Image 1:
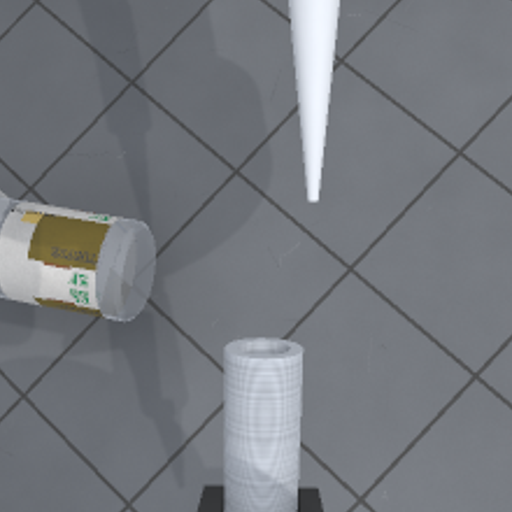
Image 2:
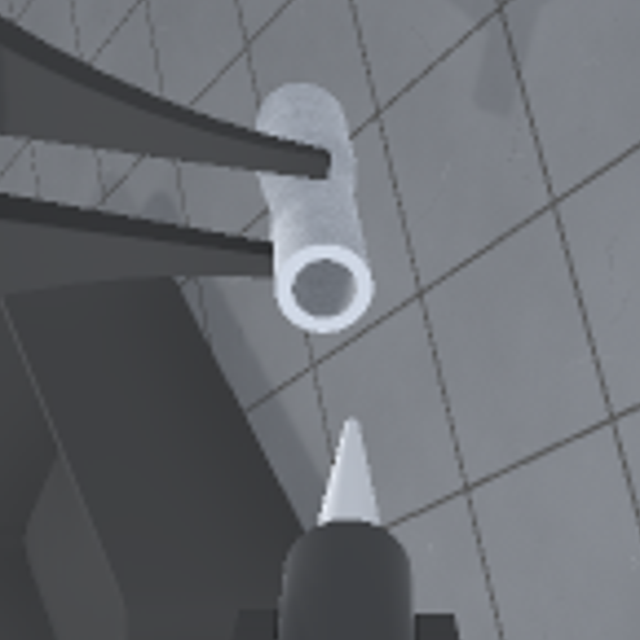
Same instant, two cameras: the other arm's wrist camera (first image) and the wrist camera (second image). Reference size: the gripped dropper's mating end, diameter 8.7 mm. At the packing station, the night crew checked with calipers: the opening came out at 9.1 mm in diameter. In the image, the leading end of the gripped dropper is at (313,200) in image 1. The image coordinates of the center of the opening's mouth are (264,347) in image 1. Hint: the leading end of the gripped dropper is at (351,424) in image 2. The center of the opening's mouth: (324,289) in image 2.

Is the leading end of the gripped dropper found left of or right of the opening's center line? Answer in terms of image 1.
right

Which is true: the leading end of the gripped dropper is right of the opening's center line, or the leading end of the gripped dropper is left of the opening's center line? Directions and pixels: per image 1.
right

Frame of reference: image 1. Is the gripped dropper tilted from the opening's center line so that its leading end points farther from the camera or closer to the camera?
farther

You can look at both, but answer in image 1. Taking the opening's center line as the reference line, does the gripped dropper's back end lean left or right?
left
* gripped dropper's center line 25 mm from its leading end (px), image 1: (314,37)
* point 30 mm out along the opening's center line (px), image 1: (267,168)
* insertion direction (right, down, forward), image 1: [-0.02, 0.95, 0.30]
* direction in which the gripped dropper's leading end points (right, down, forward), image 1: [0.02, 0.92, 0.39]
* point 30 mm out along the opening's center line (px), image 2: (338,388)
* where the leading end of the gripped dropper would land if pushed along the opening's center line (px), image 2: (338,339)
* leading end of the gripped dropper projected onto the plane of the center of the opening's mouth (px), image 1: (307,344)
